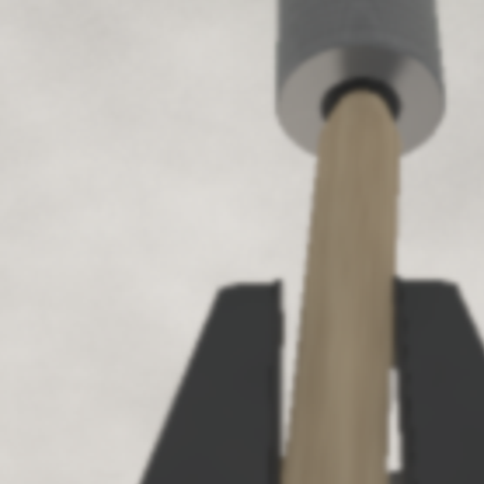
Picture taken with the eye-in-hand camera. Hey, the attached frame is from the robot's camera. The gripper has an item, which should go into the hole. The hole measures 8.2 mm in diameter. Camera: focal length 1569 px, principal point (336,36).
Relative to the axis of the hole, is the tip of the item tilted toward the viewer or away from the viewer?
Away
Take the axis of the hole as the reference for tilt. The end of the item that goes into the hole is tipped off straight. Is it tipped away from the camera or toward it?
away
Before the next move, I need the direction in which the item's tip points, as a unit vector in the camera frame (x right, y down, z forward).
[0.06, -0.59, 0.80]
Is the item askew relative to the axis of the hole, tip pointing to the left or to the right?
Right
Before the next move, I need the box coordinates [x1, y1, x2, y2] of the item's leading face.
[337, 92, 386, 130]
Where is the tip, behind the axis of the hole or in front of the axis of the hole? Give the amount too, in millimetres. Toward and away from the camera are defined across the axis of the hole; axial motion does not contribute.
In front, 0.7 mm
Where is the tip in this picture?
(362,111)
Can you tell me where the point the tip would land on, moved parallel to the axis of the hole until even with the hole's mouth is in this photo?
(361,102)
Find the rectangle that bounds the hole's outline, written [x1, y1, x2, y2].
[319, 77, 401, 137]
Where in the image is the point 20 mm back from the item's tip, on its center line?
(351,256)
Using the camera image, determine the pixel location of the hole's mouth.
(360,107)
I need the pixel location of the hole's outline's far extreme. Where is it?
(361,137)
